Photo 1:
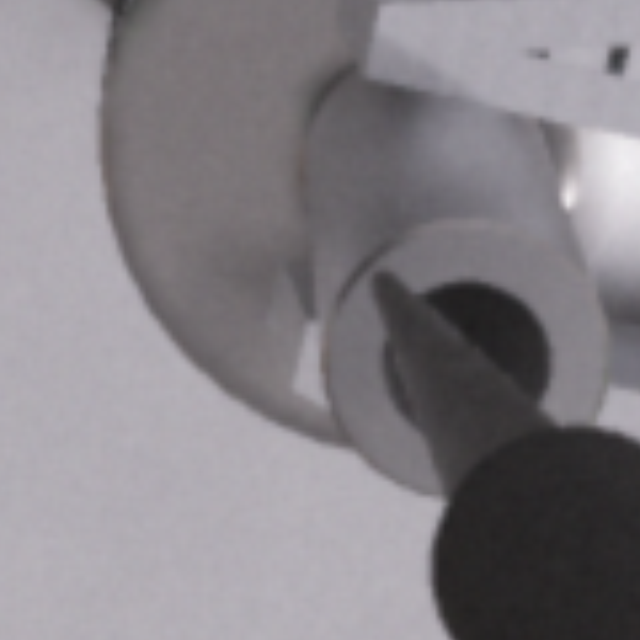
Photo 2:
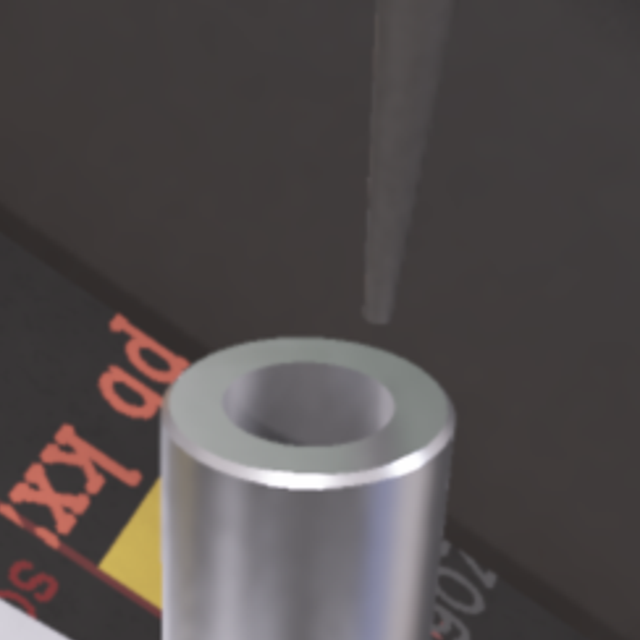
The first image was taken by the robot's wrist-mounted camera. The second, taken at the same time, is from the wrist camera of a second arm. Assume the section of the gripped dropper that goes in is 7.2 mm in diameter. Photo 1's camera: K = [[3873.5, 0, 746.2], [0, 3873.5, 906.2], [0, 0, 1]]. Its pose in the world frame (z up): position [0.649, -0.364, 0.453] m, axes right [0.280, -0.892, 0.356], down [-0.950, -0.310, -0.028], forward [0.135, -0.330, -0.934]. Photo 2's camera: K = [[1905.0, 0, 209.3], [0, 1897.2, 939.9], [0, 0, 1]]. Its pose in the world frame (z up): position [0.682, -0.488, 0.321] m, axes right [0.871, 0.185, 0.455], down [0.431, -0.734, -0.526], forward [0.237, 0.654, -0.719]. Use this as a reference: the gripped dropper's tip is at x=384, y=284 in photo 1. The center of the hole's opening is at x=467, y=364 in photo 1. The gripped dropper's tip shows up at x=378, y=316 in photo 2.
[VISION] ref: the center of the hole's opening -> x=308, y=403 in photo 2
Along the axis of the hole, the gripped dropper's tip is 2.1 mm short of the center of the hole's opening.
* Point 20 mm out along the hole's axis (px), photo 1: x=491, y=483
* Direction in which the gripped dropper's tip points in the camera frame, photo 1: [-0.25, -0.39, 0.89]
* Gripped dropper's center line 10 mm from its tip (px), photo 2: x=401, y=125
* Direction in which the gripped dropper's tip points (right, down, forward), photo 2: [-0.04, 0.62, 0.78]
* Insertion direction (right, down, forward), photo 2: [-0.01, 0.72, 0.70]
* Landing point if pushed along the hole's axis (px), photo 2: x=375, y=355
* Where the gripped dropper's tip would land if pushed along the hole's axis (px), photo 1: x=382, y=273
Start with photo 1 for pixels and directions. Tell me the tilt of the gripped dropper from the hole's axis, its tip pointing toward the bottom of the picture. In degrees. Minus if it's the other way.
0
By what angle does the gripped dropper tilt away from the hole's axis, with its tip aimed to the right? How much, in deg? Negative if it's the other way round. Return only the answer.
-7
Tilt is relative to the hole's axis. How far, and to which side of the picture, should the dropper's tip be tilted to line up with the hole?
7° to the right
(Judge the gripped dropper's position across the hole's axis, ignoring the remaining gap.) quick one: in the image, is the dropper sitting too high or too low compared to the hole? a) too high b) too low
a
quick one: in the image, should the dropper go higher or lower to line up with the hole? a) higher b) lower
b
